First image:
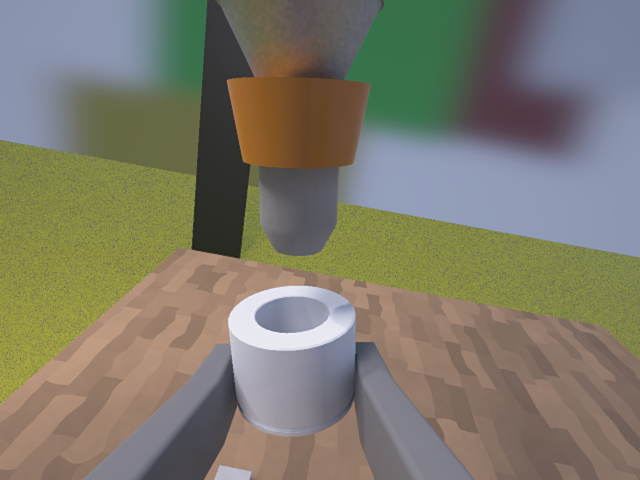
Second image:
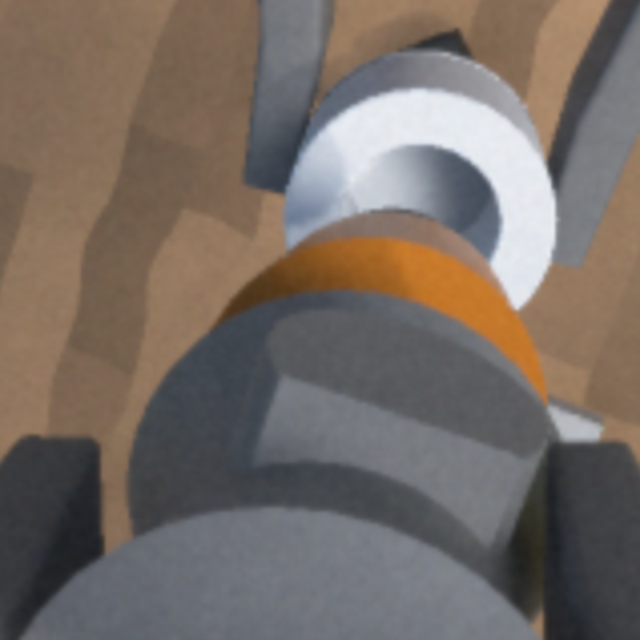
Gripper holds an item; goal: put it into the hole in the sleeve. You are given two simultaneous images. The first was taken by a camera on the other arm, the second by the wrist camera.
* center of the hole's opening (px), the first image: (292, 312)
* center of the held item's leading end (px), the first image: (298, 247)
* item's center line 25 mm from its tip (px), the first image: (299, 144)
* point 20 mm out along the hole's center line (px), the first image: (288, 240)
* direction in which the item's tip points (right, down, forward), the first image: [-0.02, 0.95, 0.30]
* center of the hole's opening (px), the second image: (419, 223)
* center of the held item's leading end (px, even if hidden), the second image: (397, 271)
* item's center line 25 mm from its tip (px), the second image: (378, 360)
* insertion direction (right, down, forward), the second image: [0.02, -0.19, 0.98]
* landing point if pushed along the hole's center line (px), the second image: (400, 223)
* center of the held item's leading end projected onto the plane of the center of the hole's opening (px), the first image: (301, 311)
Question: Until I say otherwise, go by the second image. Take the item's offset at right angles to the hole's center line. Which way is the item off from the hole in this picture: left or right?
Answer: left
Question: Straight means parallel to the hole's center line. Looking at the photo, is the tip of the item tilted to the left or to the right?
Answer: To the right.
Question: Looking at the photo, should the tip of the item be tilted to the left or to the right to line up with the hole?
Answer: To the left.
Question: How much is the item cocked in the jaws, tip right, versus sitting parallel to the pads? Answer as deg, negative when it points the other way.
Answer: 2.9
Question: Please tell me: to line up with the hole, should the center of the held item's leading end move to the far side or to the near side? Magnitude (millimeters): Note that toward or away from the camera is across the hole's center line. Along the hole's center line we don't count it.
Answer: 0.1 mm to the near side
